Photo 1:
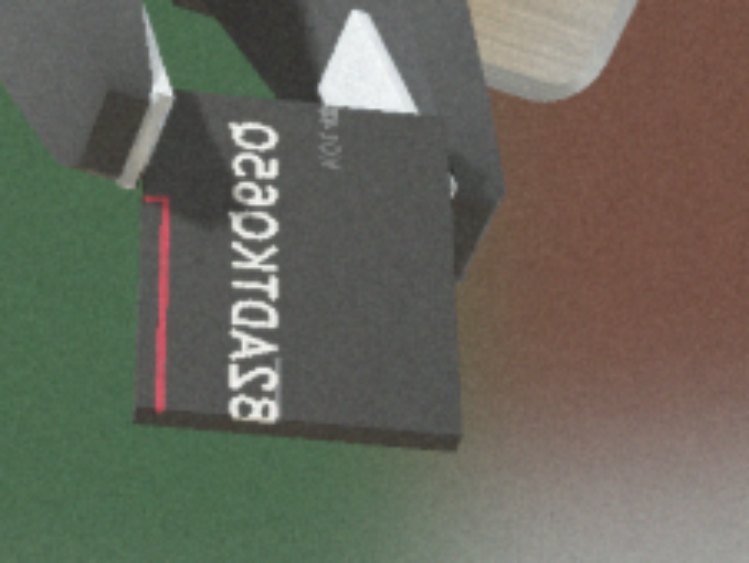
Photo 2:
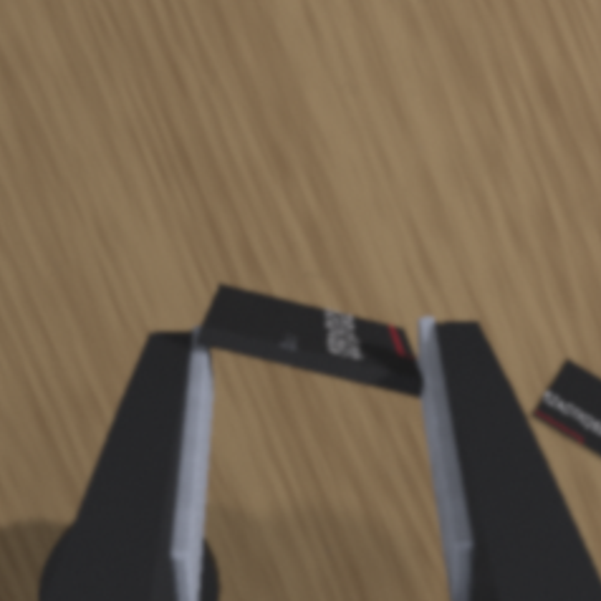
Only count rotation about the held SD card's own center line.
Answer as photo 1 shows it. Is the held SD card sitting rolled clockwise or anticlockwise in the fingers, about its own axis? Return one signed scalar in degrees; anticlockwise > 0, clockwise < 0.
15.9
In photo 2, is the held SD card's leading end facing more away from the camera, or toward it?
Away
